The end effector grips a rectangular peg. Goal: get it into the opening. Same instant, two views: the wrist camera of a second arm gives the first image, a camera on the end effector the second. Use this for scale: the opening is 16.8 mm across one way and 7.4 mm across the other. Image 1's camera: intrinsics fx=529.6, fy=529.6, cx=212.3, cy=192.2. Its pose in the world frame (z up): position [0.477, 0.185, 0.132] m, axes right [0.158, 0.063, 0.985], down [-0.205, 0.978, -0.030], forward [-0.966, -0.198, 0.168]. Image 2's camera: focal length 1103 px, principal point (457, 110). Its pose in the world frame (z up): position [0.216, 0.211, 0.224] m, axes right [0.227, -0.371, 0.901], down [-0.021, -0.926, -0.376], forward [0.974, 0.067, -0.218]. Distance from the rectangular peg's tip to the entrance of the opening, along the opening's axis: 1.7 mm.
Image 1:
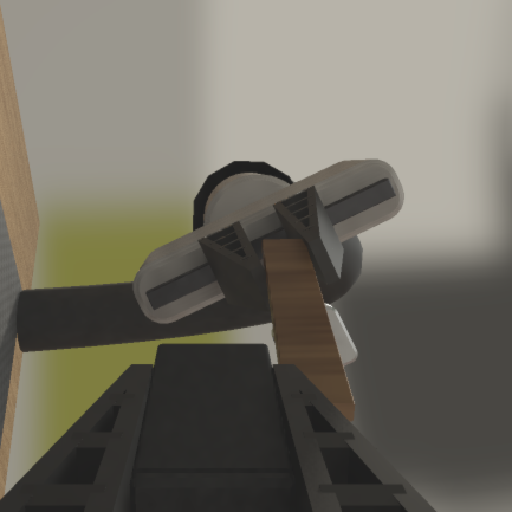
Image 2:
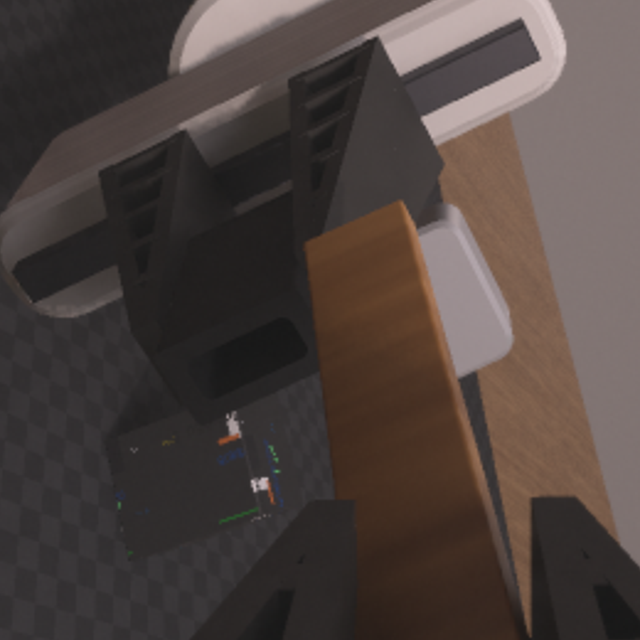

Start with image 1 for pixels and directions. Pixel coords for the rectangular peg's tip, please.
(320, 412)
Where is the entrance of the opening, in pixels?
(212, 373)
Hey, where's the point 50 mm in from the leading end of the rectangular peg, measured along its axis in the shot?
(291, 283)
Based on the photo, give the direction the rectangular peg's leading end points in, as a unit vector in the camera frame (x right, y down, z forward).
[-0.01, 0.40, -0.91]
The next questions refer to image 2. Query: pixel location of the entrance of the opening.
(247, 358)
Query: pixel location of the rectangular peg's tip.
(359, 235)
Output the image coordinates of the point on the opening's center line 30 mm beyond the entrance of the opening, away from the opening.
(226, 496)
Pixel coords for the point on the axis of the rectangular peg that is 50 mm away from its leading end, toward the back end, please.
(418, 529)
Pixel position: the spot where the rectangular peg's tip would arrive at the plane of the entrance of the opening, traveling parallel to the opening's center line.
(359, 230)
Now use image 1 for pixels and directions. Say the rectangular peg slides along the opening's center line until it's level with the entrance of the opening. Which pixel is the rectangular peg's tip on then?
(321, 417)
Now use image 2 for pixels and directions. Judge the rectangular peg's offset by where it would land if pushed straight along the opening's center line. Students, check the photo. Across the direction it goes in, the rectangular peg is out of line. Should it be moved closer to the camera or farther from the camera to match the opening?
Farther
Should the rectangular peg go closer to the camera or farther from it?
Farther
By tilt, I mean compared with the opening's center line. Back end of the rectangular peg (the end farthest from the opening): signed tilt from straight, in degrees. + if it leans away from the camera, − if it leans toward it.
9°
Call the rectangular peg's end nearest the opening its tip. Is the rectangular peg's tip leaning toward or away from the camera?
It's leaning toward the camera.
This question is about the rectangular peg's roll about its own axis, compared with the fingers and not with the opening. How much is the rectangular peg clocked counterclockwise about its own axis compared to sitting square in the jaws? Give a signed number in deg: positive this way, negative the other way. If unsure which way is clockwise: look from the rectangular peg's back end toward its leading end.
22
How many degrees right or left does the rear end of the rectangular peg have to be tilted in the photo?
7° left.
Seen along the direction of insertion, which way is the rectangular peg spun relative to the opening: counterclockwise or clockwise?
It's spun clockwise.
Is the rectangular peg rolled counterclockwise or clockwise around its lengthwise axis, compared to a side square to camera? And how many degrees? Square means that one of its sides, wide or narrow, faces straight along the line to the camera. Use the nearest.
counterclockwise, 15°
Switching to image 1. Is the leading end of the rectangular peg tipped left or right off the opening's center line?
left
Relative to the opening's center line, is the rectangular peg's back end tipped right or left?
right
